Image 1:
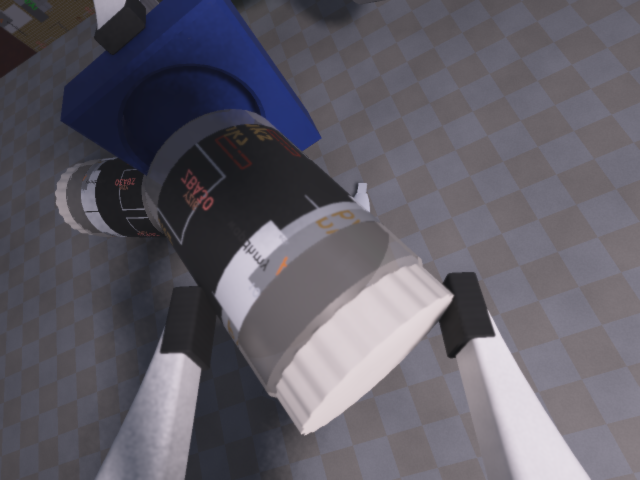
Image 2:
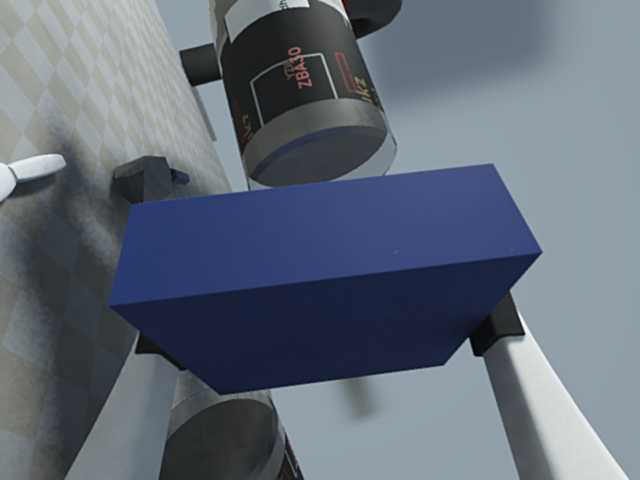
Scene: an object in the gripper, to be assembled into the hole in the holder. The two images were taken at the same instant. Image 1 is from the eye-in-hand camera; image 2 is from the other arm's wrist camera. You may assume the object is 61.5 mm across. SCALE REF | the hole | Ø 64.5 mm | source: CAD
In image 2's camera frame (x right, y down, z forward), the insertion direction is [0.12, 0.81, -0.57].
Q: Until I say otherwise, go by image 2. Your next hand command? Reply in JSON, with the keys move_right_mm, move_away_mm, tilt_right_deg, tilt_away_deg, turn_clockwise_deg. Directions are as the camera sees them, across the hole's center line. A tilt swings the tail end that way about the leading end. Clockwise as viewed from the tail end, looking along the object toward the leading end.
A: {"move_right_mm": -2.4, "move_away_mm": 6.6, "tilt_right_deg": 7, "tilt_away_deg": 18, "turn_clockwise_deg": 0}
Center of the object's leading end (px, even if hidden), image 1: (219, 176)
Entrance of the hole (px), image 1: (197, 133)
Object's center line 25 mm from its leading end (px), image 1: (250, 212)
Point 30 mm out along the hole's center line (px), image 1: (207, 174)
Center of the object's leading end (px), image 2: (325, 178)
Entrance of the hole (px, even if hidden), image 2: (333, 268)
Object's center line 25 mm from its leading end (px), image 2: (309, 127)
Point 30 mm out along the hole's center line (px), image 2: (323, 204)
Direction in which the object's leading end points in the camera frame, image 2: [0.27, 0.92, -0.29]
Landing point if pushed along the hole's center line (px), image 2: (338, 257)
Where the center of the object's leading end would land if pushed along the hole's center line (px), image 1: (206, 122)
